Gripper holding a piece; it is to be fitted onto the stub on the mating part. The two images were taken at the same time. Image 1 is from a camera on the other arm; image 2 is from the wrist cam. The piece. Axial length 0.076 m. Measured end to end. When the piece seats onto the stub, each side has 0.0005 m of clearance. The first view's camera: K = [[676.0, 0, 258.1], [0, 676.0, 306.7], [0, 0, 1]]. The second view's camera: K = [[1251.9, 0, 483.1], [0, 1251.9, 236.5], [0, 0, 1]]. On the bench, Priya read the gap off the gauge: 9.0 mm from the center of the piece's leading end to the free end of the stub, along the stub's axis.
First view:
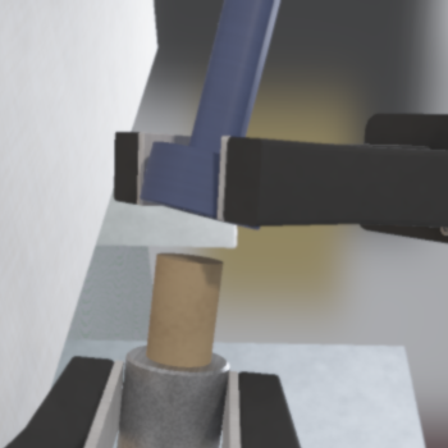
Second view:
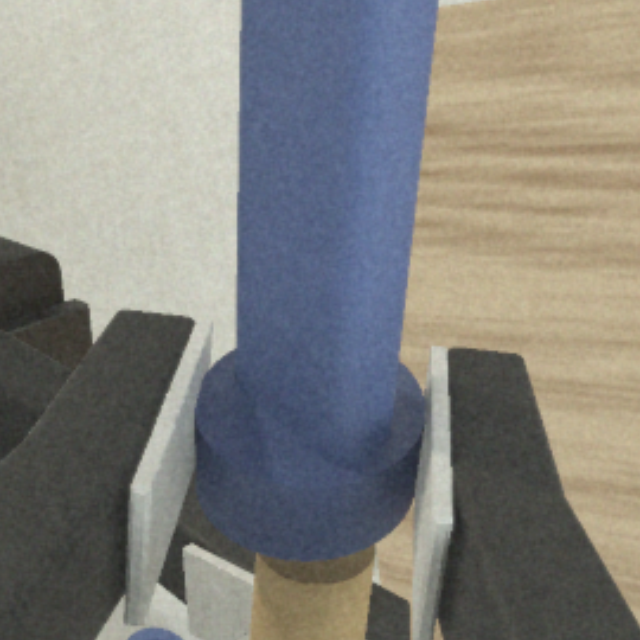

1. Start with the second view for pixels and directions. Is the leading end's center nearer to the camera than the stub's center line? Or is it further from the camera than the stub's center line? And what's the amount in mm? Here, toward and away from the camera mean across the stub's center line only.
further, 0.3 mm
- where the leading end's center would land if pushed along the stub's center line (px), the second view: (301,540)
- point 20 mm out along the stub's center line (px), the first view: (201,157)
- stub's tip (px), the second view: (317,543)
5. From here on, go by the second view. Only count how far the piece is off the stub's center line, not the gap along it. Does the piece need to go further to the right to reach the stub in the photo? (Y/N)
Y
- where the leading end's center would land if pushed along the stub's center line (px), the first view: (194,259)
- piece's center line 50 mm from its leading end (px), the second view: (331,77)
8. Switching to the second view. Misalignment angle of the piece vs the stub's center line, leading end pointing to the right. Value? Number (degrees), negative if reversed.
+1
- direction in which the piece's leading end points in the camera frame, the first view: [-0.25, 0.96, 0.09]
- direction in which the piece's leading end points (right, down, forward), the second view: [-0.12, 0.82, 0.56]
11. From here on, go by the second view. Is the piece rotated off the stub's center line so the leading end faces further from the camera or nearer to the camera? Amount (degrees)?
further, 9°
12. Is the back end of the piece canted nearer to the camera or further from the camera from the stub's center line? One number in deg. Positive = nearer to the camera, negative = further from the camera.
+9
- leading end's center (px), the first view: (199,214)
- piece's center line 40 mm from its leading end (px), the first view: (250,12)
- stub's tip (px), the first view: (190,258)
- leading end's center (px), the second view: (307,477)
